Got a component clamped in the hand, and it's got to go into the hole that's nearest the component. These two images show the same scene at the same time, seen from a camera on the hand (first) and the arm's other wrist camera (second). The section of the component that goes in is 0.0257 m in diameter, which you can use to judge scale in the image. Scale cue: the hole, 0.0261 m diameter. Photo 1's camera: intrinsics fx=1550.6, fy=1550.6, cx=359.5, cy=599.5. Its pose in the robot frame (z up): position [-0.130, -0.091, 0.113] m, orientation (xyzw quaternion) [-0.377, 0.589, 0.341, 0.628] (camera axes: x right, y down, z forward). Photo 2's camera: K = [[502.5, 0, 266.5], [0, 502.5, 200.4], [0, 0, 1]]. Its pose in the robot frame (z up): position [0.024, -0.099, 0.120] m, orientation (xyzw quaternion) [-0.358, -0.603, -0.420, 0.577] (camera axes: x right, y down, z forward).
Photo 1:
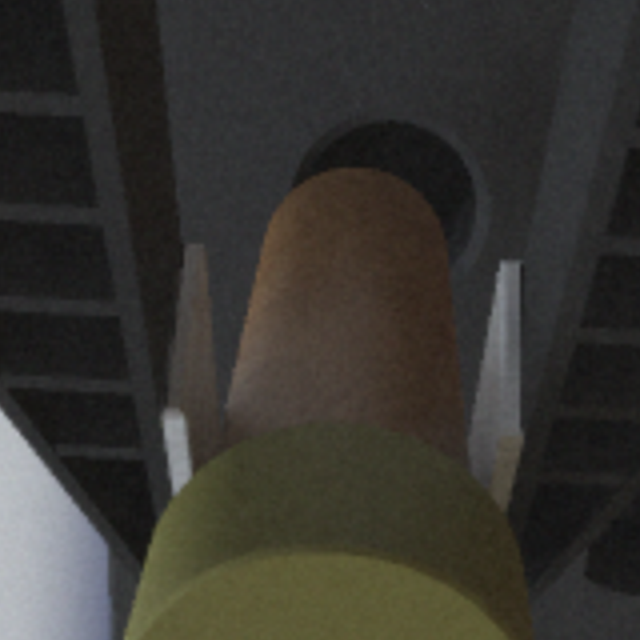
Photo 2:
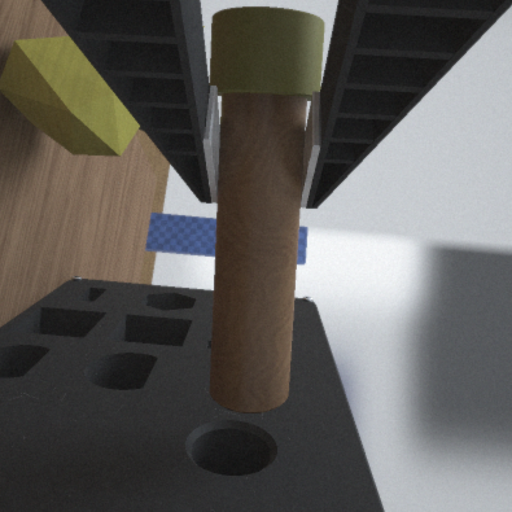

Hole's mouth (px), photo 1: [389, 212]
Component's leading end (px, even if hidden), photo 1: [355, 256]
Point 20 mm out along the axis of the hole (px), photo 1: [383, 257]
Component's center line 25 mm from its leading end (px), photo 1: [351, 318]
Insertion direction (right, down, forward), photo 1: [0.06, -0.52, 0.85]
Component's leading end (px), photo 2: [248, 394]
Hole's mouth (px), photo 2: [231, 445]
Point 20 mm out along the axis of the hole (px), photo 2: [237, 387]
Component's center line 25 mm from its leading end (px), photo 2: [252, 320]
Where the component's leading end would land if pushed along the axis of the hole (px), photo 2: [244, 444]
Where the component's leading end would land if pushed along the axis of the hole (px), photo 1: [362, 217]
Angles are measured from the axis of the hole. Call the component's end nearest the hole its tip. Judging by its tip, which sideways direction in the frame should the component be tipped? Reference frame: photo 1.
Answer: Right
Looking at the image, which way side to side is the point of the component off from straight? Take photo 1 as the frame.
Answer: Left
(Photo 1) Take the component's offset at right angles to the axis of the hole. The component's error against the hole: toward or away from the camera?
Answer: Away
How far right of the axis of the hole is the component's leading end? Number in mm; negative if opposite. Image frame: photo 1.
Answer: -3.9
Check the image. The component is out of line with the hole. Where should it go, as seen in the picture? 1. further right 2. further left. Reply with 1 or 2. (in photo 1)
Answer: 1
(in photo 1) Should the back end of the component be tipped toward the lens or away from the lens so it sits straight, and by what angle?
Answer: Away from the lens, 1.7°
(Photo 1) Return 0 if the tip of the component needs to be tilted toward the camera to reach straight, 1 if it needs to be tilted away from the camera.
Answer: 0
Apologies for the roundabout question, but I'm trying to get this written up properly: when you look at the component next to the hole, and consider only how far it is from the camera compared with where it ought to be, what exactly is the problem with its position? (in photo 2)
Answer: It's too far from the camera
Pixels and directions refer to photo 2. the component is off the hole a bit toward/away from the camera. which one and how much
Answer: away, 1.1 mm
